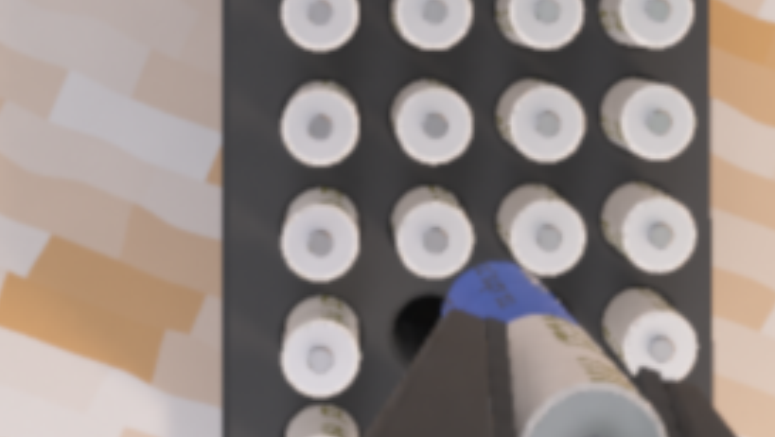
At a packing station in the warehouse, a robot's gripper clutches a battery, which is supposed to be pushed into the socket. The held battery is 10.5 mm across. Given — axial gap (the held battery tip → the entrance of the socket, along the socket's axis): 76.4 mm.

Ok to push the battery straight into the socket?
Not yet. Swing the battery's back end 2° to the left, pivoting on its leading end. Shift the battery 1.5 mm to the left and 18.7 mm toward the bottom of the picture. Then slide it straight in.
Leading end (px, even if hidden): (495, 315)
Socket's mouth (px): (429, 332)
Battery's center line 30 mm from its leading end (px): (554, 402)
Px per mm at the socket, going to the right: 6.7
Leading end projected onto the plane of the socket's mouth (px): (439, 205)
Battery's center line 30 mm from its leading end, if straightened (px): (539, 399)
